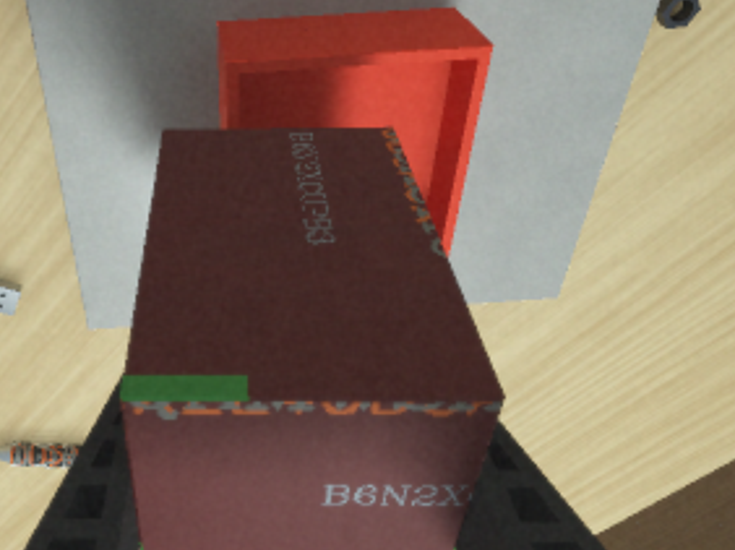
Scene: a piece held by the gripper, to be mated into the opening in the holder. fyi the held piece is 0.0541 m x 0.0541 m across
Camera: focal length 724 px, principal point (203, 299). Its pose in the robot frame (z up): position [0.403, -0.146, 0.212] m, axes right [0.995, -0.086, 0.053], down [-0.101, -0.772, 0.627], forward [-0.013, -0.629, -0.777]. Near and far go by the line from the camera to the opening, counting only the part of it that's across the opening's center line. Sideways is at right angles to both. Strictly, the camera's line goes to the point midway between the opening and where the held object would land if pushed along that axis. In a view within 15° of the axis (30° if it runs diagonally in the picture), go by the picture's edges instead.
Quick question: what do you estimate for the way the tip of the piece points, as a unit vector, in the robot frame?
[0.08, -0.02, -1.00]
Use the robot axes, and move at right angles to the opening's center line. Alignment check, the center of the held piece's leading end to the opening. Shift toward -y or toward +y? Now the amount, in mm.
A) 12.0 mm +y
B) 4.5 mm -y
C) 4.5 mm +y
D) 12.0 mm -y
C
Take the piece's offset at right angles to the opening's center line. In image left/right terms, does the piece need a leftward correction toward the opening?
No
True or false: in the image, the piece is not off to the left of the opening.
False
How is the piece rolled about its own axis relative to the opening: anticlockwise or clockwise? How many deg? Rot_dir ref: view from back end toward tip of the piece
1° clockwise
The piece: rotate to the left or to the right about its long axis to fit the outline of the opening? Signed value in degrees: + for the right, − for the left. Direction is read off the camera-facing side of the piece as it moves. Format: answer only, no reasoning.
-1
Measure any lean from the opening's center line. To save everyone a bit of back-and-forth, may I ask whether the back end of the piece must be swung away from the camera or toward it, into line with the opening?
Away
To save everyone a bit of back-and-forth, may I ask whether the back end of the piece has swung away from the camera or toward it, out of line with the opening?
Toward
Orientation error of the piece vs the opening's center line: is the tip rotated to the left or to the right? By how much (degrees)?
4° right
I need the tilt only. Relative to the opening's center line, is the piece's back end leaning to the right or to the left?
left
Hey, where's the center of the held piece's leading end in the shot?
(273, 224)
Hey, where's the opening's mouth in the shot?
(348, 173)
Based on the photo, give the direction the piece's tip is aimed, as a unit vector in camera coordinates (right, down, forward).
[0.03, -0.62, 0.78]
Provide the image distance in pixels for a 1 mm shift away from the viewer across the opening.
3.2
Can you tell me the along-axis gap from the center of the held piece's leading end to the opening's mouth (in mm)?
14.3
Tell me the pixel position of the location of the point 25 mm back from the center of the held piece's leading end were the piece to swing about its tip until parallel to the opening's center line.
(287, 283)
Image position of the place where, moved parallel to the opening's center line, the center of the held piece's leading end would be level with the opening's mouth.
(266, 196)
